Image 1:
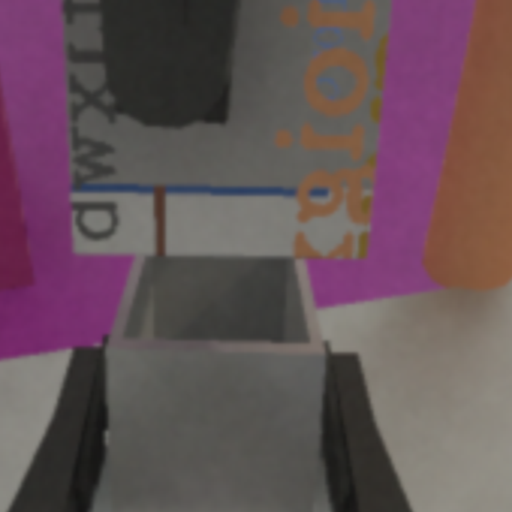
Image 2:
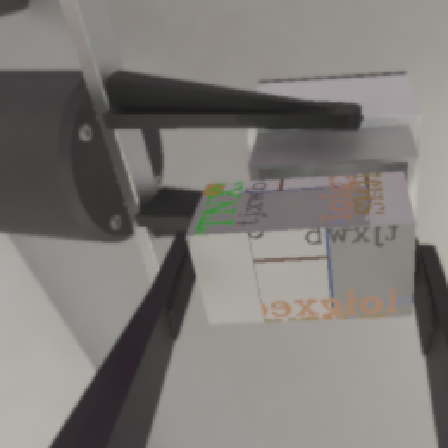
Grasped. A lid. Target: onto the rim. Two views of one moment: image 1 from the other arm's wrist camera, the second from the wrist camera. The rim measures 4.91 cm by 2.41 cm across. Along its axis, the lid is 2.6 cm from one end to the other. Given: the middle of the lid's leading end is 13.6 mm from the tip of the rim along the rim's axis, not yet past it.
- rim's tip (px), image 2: (333, 197)
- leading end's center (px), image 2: (308, 221)
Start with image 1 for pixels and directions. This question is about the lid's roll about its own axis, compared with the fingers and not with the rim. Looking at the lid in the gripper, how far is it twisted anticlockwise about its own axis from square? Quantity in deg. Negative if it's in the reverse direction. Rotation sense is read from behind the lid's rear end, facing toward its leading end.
8
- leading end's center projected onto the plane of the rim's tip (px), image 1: (216, 297)
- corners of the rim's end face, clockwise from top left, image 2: (247, 164), (419, 156), (414, 228), (258, 234)
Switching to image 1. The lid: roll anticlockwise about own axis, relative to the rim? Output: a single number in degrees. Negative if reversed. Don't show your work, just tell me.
1
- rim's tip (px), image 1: (219, 278)
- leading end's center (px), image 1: (218, 189)
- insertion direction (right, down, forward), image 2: [0.05, -0.61, 0.79]
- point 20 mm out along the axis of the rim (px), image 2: (334, 234)
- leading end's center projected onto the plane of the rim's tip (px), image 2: (309, 197)
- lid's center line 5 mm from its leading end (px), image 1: (219, 147)
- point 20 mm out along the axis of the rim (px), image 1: (223, 124)
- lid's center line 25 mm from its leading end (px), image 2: (304, 275)
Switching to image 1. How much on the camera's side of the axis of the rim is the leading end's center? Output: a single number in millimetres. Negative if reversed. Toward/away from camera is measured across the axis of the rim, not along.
7.3
